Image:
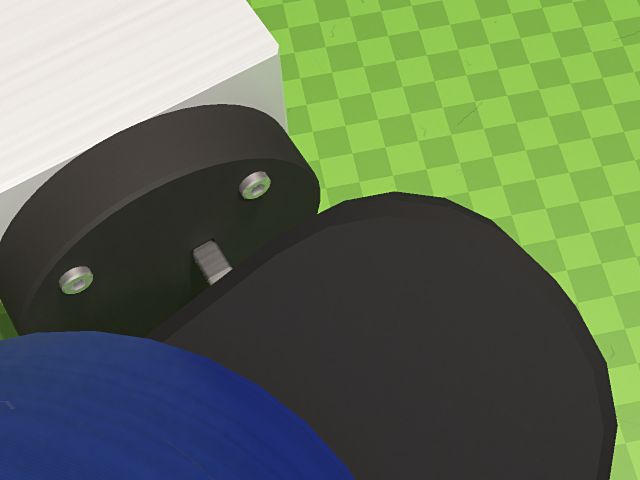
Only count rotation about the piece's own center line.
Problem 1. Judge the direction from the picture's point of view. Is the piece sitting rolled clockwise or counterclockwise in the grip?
Clockwise
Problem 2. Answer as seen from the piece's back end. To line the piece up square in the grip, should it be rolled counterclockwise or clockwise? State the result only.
Counterclockwise
